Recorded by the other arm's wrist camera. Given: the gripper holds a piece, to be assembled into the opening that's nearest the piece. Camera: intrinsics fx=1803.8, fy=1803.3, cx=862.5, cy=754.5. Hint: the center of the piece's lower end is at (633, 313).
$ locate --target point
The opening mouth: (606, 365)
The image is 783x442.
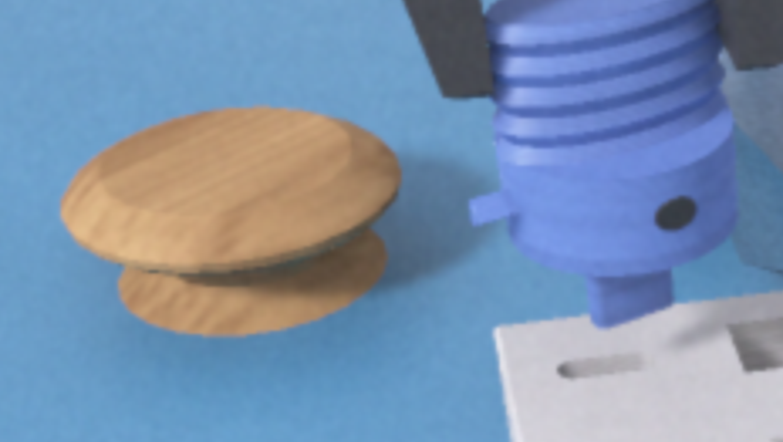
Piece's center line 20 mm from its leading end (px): (619, 172)
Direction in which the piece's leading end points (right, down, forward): [0.00, 0.71, 0.70]
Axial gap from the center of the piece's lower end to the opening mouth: 9 mm
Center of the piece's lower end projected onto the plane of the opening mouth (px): (639, 375)
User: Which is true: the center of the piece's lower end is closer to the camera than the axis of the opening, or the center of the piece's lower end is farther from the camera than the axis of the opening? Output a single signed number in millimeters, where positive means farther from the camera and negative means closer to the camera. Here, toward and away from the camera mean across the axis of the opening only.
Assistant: -3
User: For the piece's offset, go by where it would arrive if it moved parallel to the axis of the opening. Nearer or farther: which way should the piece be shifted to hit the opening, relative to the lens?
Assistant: Farther
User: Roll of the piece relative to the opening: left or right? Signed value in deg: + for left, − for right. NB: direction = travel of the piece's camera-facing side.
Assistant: -20.1
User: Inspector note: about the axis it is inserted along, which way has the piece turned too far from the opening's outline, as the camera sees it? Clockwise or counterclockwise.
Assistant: counterclockwise
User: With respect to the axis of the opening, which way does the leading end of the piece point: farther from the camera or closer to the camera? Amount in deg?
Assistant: 1.5° farther
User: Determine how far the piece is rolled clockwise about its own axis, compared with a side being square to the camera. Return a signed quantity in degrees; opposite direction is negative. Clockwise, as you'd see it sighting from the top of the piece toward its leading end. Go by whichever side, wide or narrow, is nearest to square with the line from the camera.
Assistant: -26.3
